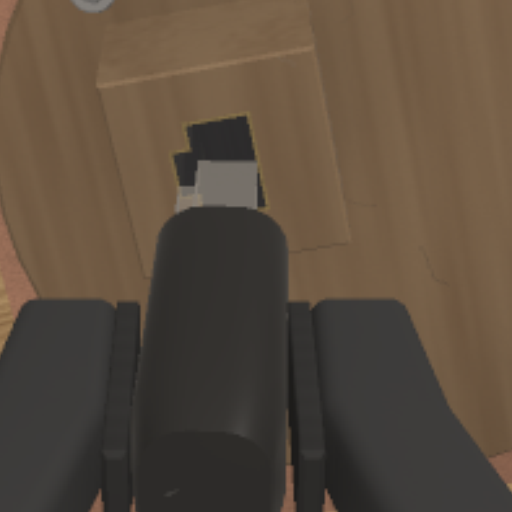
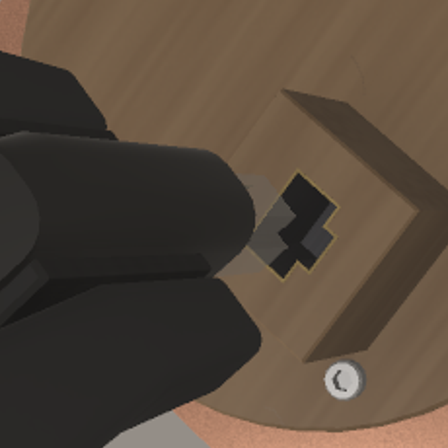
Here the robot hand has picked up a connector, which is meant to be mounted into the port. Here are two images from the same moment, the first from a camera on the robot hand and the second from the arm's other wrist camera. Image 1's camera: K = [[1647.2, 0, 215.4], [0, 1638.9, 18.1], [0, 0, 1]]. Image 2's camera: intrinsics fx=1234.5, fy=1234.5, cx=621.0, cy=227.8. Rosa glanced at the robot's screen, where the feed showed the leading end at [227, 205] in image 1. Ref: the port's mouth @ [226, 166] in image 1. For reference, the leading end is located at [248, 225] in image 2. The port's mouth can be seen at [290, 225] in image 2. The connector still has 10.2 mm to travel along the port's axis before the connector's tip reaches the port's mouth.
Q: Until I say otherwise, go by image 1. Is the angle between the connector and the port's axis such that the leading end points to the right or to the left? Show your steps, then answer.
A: Leading end at [227, 205]
50 mm back along its center line: [204, 500]
If it were straight, that would be at [231, 483]
The difference has a component of 27.3 px to the left
At about 11.89 px/mm, that's 27.3 / 11.89 = 2.3 mm
Its rear end leans asin(2.3 / 50) = 3° that way, so its leading end points to the right
So: right
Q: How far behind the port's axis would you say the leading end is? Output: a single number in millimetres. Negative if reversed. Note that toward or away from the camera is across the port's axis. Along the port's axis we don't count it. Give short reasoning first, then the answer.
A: Image 1: leading end at [227, 205], port at [226, 166]
Image 2: leading end at [248, 225], port at [290, 225]
Let g be the gap along the axis, d the offset away from image 1's camera, and s the offset to the right in image 1
s ≈ 0.1 mm
In image 1 it looks 4.4 mm out along the axis: 0.44 g + 0.9 d = 4.4
In image 2 it looks 5.1 mm out along the axis: 0.49 g - 0.66 d + 0.57 s = 5.1
Solving: g = 10.2 mm, d = -0.1 mm
So: -0.1
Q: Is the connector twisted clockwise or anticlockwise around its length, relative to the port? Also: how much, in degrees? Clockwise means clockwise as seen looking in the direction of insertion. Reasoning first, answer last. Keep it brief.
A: Across its leading end, its midline runs from [188, 204] to [267, 206]
Matched to the port, that would run from [189, 211] to [266, 200]
So it's rolled about 11° clockwise
So: clockwise, 11 degrees
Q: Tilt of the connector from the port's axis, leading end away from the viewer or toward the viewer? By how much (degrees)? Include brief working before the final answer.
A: Leading end at [227, 205]
50 mm back along its center line: [204, 500]
If it were straight, that would be at [231, 483]
The difference has a component of 17.5 px away from the viewer
At about 9.8 px/mm, that's 17.5 / 9.8 = 1.8 mm
Its rear end leans asin(1.8 / 50) = 2° that way, so its leading end points toward the viewer
So: toward, 2 degrees
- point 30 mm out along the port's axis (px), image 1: [227, 298]
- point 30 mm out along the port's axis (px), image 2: [152, 225]
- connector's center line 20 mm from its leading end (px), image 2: [159, 227]
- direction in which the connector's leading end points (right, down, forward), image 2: [0.19, -0.01, 0.98]
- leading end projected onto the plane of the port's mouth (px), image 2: [289, 225]
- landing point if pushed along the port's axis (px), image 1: [227, 165]
